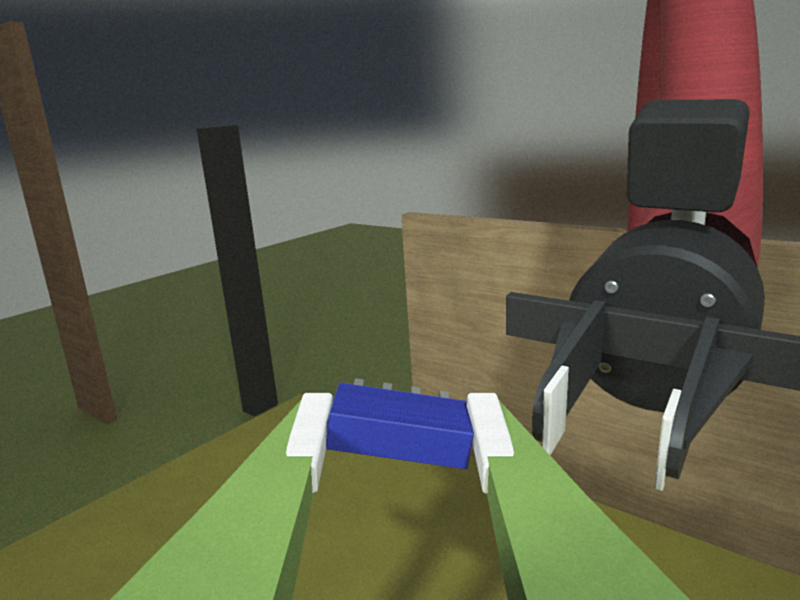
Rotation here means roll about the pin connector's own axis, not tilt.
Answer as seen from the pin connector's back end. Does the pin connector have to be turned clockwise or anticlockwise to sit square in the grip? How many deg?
8° anticlockwise
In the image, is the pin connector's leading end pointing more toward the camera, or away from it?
away
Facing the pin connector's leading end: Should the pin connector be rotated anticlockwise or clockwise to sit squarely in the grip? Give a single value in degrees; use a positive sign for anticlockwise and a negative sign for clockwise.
-8
